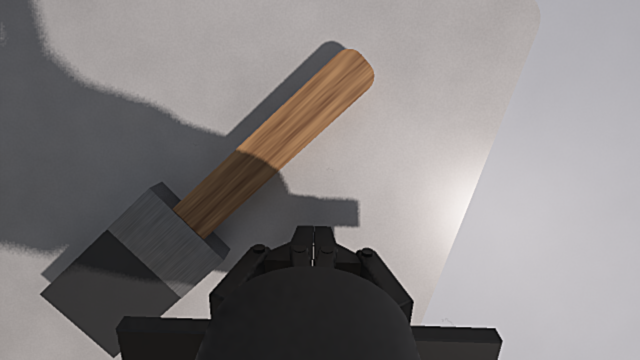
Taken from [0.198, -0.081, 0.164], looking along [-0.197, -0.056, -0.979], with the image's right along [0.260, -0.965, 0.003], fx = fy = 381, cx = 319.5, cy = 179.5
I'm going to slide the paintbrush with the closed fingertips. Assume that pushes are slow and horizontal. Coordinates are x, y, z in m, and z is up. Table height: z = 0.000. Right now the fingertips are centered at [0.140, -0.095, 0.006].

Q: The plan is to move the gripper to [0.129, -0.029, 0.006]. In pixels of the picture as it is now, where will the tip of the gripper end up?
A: [160, 226]

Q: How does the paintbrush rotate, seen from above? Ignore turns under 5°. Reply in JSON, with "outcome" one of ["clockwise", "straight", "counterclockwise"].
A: {"outcome": "straight"}
